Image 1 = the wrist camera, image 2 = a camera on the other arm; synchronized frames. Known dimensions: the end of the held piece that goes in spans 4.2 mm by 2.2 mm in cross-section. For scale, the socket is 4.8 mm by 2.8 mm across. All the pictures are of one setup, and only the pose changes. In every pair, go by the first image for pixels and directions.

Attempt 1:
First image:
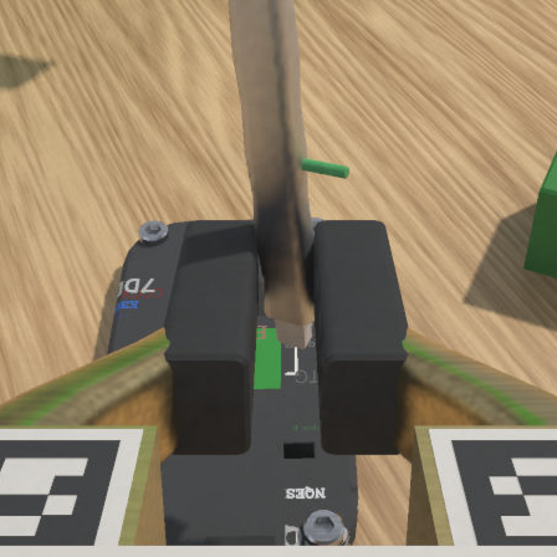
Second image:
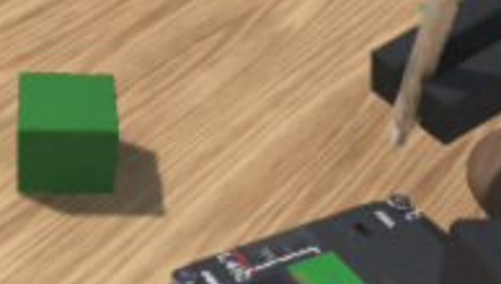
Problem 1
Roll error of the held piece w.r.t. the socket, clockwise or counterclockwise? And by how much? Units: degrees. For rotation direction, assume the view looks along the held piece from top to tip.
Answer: 24 degrees clockwise

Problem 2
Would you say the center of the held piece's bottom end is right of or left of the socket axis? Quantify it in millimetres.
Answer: 0 mm

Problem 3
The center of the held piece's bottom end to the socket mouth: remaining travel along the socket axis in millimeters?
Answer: 27 mm

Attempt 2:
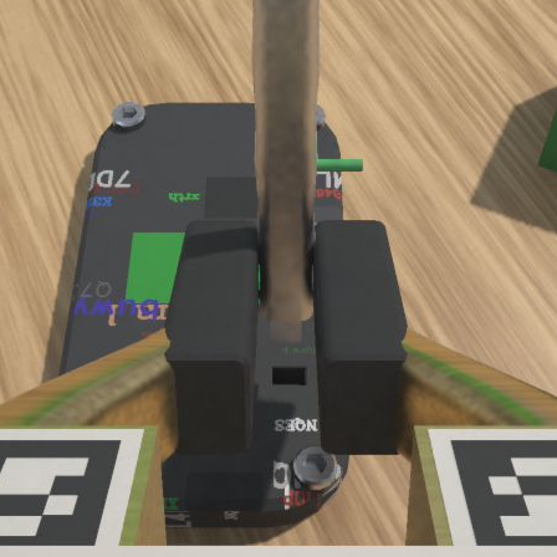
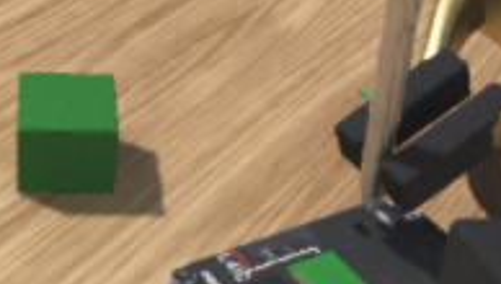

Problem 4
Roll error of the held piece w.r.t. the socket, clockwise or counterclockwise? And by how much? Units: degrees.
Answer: 0 degrees

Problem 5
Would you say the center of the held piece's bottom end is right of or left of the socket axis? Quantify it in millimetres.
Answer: 0 mm

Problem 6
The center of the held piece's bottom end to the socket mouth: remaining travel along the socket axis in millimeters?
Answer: 9 mm

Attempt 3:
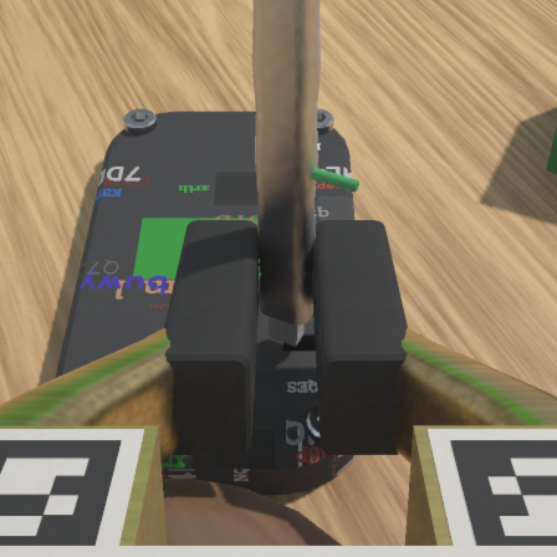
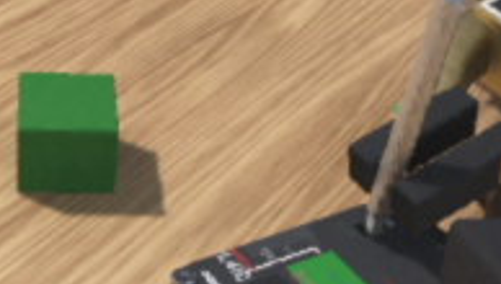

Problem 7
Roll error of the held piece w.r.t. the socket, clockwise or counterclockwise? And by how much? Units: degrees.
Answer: 25 degrees clockwise

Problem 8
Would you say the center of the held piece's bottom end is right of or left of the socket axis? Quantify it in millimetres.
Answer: 2 mm left

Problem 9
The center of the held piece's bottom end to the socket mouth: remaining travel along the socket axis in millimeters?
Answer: 2 mm

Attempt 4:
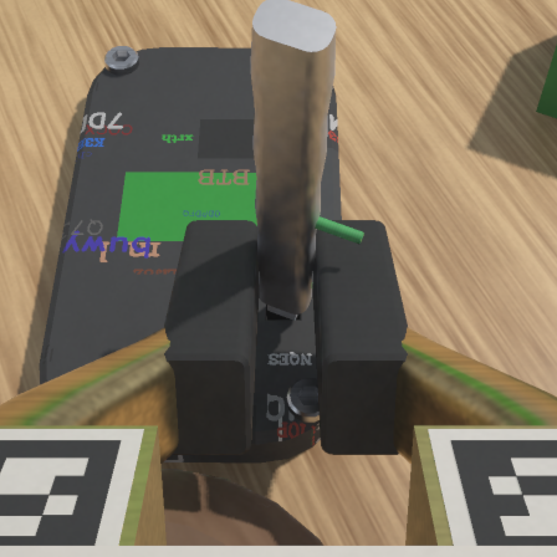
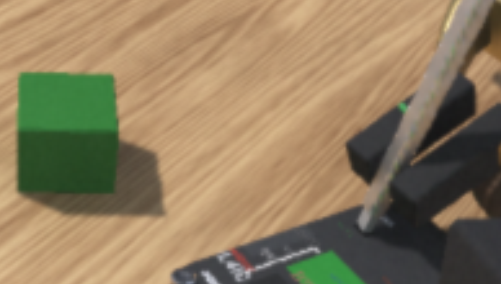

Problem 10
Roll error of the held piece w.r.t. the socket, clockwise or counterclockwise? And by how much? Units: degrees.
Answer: 21 degrees clockwise

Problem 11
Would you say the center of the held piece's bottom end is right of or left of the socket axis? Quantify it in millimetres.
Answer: 0 mm

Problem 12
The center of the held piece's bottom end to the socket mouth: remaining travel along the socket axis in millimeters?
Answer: 0 mm

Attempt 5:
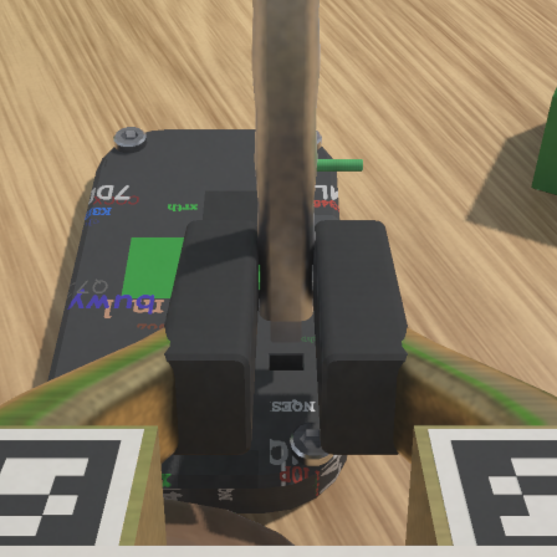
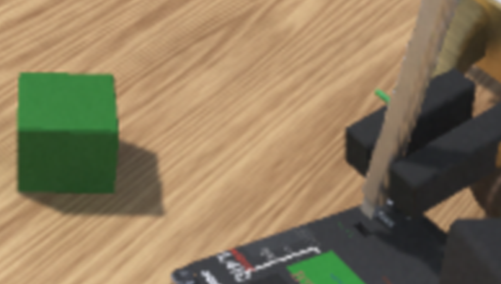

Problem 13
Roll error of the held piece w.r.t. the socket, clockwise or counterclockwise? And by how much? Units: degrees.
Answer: 0 degrees

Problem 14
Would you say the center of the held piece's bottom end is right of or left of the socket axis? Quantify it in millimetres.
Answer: 0 mm

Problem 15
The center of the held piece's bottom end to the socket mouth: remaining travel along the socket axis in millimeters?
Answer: 5 mm

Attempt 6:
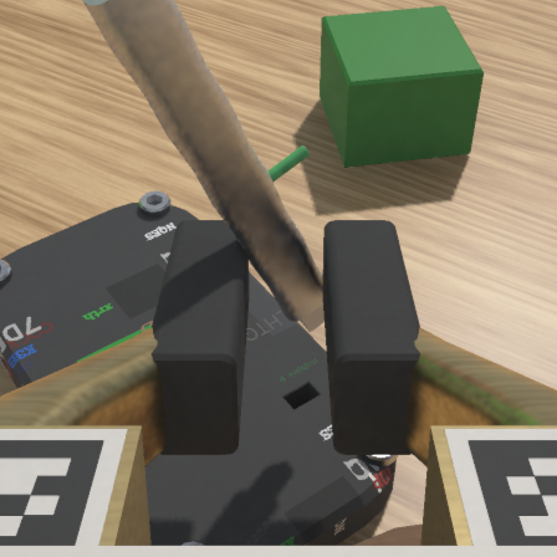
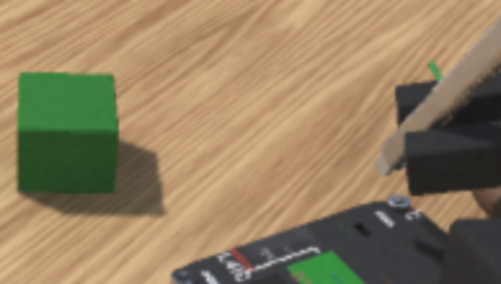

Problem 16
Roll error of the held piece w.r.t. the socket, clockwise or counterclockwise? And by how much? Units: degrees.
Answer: 4 degrees clockwise

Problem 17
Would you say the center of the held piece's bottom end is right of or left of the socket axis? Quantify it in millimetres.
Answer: 2 mm right

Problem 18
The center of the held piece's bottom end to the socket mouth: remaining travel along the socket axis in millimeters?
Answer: 17 mm
